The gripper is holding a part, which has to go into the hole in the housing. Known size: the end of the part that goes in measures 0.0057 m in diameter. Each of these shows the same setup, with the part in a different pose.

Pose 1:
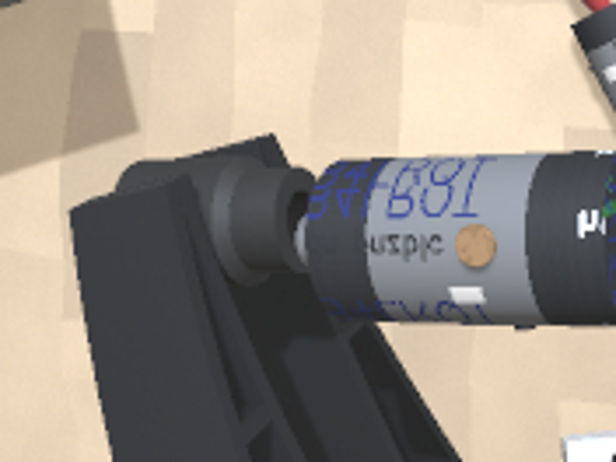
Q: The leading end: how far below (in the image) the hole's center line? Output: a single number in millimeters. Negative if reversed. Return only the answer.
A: 2.1
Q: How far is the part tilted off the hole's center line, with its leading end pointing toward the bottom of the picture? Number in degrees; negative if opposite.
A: -1
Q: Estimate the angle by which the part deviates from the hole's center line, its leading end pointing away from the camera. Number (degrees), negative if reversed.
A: 3
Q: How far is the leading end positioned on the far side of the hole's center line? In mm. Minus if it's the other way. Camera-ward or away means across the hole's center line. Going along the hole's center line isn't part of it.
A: -2.9
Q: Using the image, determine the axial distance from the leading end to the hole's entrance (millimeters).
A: 2.7 mm

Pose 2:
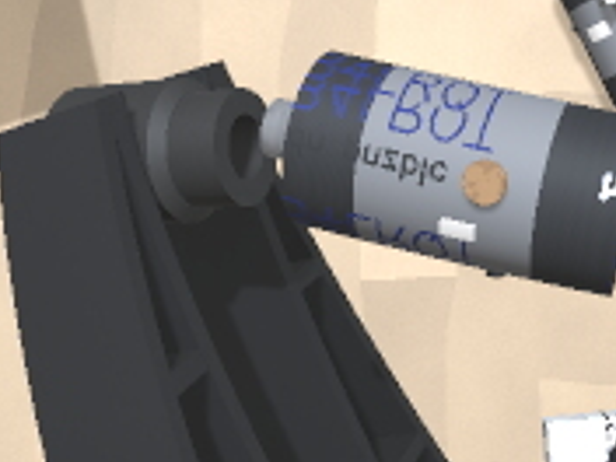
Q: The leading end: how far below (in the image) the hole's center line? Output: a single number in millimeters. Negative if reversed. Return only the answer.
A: -1.8
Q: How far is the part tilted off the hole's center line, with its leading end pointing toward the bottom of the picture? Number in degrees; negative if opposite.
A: -15
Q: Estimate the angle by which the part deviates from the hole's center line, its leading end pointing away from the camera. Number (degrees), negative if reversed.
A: -8
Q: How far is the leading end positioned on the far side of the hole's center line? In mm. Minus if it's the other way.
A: -1.0
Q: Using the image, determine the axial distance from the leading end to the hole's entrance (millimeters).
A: 3.9 mm

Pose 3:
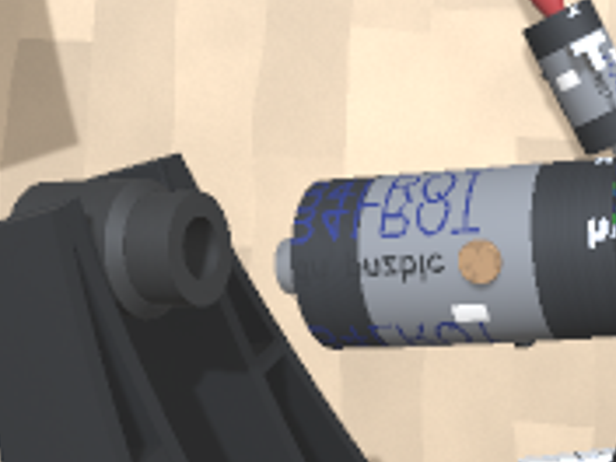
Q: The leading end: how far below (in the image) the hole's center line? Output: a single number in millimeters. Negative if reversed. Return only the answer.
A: 1.8
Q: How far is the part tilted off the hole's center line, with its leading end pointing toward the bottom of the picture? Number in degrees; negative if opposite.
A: 2
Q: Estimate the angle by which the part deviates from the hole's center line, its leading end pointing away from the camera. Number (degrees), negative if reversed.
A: -3
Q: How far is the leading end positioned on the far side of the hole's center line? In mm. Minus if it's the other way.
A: 3.2
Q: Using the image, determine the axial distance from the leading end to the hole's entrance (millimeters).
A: 8.6 mm

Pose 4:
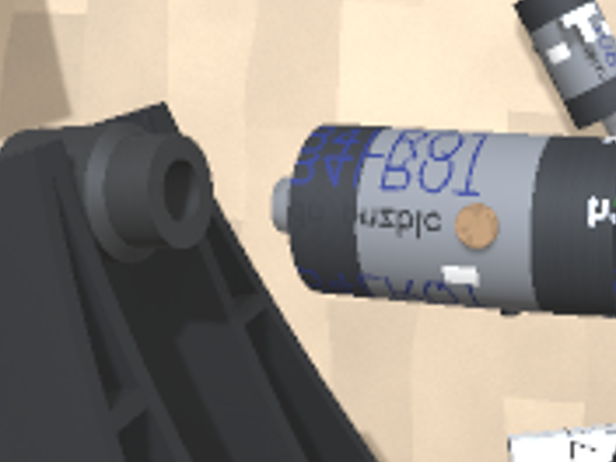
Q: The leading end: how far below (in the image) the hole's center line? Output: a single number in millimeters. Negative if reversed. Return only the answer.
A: 1.7
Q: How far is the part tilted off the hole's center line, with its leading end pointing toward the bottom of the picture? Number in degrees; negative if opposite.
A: -6
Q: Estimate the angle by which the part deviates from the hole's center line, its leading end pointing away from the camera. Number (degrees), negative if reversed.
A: -4
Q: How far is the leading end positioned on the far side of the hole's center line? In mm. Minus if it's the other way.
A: 3.6
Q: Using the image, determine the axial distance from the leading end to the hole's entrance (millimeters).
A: 10.3 mm

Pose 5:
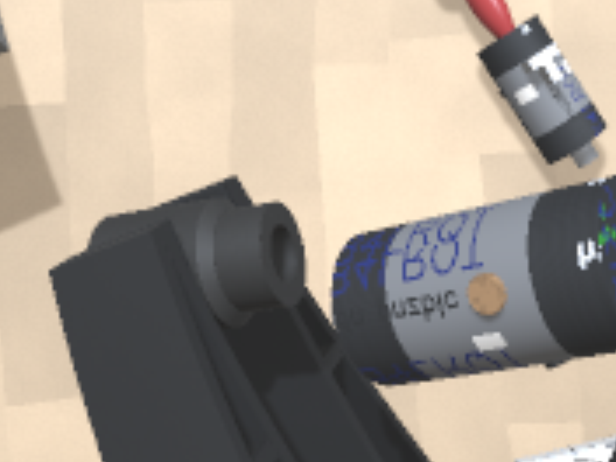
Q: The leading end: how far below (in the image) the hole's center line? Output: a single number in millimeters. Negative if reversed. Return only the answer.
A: 7.6
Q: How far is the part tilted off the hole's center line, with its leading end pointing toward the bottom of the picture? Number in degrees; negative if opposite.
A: 2
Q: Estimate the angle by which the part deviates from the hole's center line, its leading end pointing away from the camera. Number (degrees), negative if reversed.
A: 16
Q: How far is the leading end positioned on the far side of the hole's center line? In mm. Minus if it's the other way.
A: 1.6
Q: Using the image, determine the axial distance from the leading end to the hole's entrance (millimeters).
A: 5.7 mm

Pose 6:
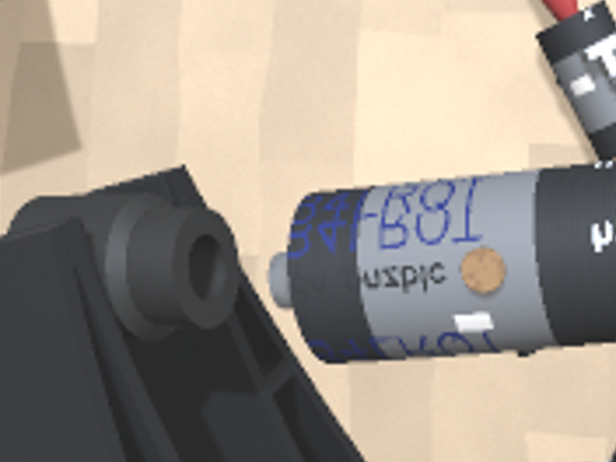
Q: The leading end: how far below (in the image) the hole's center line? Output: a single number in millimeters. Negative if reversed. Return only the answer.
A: 1.2
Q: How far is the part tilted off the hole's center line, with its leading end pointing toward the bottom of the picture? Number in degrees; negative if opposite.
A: 4
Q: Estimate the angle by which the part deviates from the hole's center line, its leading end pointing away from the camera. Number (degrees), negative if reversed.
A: -6
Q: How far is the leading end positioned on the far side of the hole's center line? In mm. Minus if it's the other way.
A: 4.8
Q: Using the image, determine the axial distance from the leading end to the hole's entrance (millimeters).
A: 5.6 mm

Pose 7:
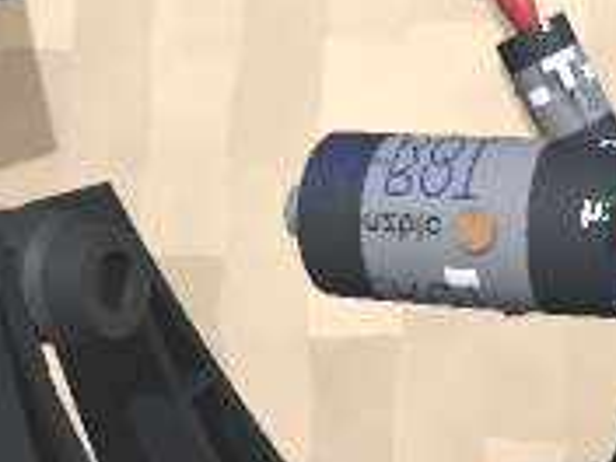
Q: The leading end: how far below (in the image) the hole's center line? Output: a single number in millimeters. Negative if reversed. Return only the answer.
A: -7.6
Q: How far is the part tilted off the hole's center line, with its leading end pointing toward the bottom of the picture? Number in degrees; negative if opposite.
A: -4
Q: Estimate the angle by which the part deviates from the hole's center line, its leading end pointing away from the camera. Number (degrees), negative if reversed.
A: -1
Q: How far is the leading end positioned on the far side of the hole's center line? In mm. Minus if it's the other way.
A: 9.3
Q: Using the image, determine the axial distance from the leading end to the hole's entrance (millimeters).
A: 17.5 mm

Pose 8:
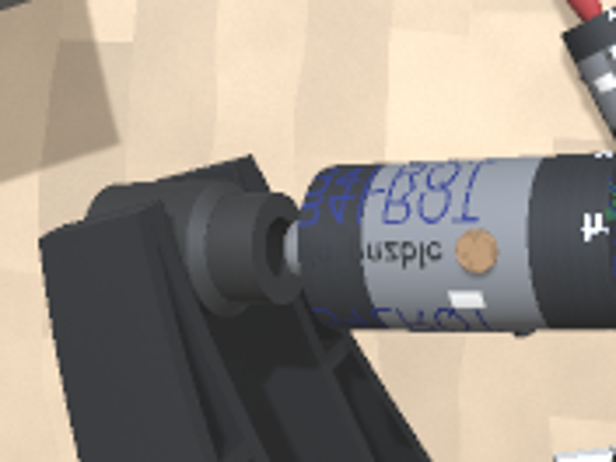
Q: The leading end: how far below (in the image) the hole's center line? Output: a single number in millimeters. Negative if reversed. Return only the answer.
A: 0.0
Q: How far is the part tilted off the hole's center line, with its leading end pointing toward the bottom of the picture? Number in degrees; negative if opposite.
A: 0
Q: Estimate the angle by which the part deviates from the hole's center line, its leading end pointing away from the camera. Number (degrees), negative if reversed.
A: 0
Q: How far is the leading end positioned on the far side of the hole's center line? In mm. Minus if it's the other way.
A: 0.0
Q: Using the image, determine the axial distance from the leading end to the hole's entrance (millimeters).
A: 2.1 mm
